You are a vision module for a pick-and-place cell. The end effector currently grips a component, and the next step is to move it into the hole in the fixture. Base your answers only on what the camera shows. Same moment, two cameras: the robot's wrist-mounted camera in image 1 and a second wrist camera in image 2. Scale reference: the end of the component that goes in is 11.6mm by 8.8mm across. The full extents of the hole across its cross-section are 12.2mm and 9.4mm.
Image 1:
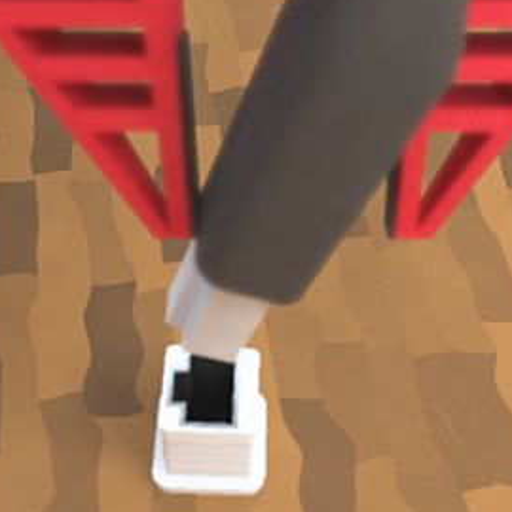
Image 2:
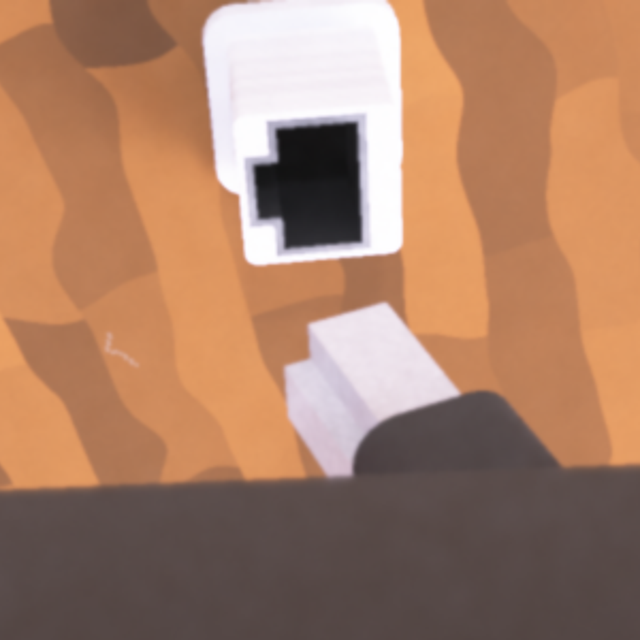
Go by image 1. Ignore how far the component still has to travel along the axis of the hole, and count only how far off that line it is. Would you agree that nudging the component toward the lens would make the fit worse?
Yes

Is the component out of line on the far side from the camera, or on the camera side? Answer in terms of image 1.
On the camera side, 3.7 mm.

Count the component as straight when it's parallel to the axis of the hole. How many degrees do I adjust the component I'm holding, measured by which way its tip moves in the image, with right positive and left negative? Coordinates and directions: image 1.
18°

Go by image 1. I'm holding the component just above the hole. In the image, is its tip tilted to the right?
No
